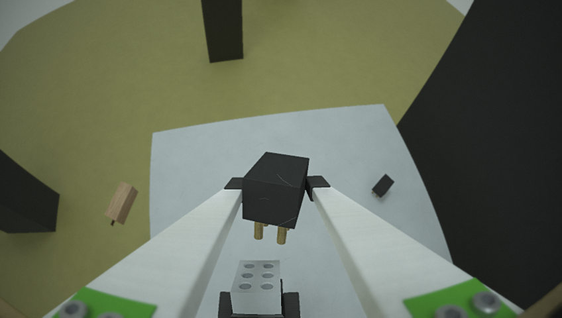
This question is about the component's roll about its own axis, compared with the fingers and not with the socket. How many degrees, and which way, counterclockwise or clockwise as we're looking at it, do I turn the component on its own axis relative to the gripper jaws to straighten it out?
14 degrees counterclockwise
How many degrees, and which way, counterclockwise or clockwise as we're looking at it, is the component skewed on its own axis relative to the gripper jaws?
14 degrees clockwise
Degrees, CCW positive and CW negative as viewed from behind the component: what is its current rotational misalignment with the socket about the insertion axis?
-13°
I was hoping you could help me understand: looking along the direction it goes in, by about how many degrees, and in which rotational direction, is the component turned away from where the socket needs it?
13° clockwise
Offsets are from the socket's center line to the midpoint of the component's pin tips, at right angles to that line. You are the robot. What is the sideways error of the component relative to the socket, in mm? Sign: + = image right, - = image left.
+11 mm
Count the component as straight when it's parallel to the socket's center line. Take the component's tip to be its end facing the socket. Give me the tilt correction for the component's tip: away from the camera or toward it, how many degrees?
Toward the camera, 18°
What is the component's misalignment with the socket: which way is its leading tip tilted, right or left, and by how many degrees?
Left, 4 degrees
